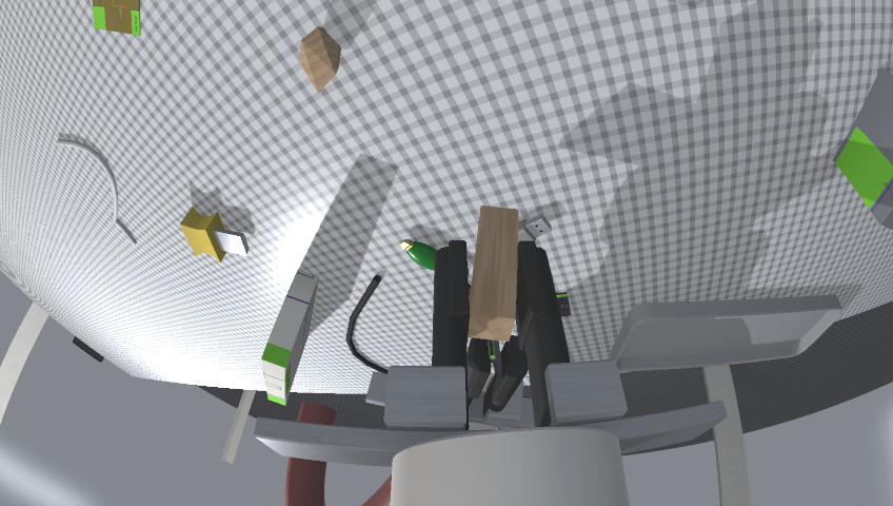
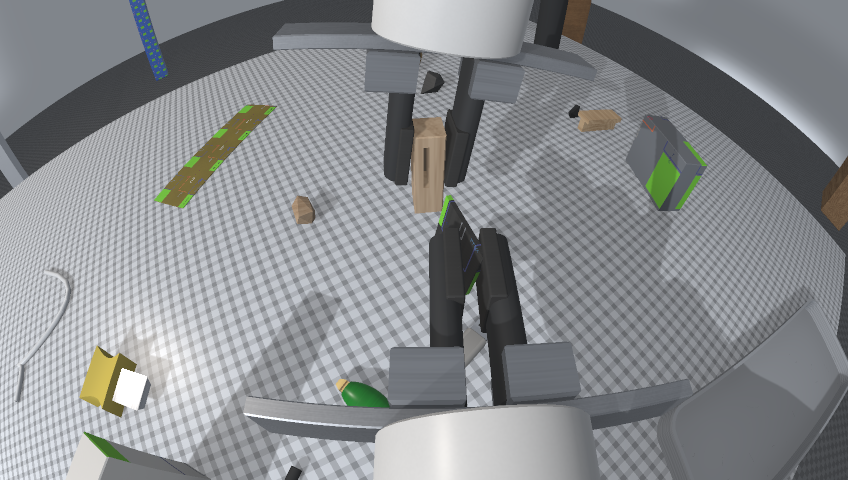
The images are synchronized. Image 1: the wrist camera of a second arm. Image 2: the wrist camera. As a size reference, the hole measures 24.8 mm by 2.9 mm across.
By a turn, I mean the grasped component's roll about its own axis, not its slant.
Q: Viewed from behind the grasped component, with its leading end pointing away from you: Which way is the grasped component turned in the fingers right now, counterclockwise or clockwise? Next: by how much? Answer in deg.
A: Clockwise, 11 degrees
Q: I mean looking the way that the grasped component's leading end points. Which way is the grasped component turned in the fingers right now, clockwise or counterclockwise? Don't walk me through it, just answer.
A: Clockwise
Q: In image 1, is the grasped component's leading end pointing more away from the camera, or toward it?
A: Toward
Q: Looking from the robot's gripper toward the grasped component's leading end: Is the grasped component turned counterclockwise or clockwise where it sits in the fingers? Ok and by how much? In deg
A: Clockwise, 11 degrees
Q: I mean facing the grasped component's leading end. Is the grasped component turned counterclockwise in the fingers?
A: Yes
